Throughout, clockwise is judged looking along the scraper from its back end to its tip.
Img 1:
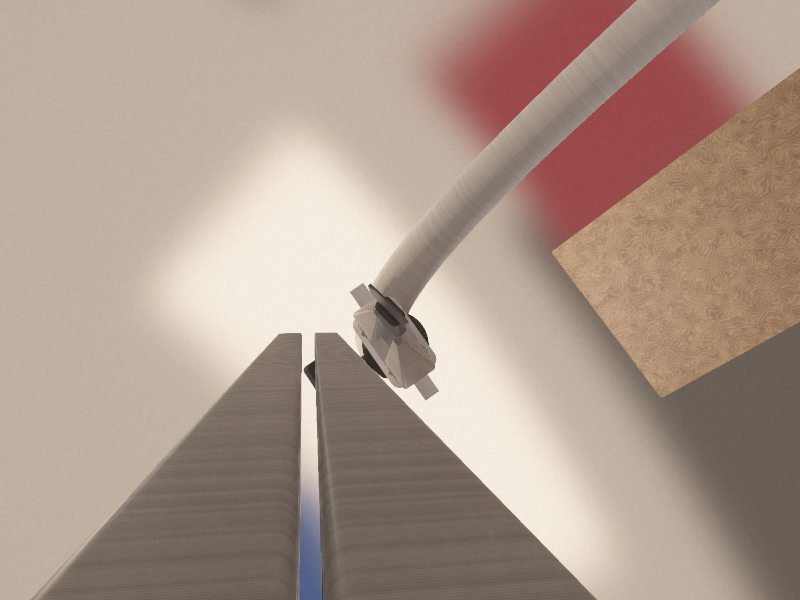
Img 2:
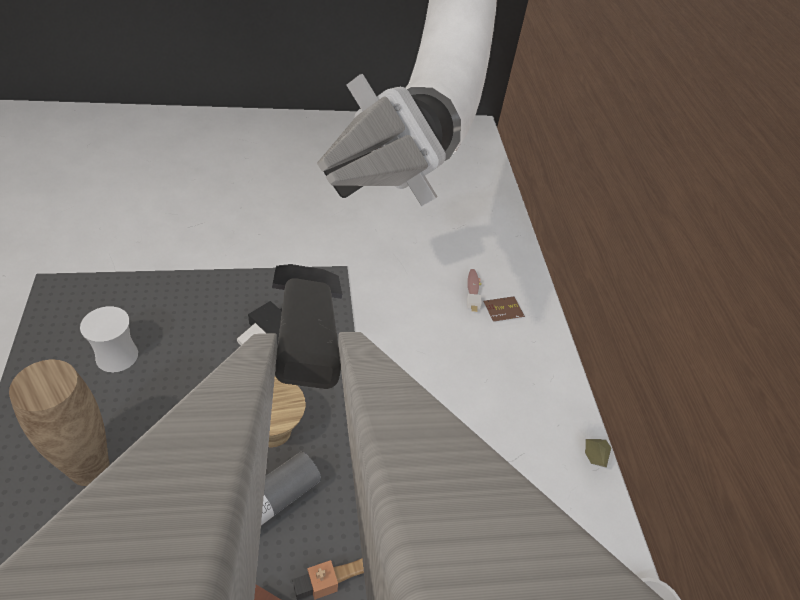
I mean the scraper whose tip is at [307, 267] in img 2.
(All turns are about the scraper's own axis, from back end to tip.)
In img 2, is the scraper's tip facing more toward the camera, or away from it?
Away
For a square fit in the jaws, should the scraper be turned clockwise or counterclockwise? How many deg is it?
Counterclockwise, 9.7°
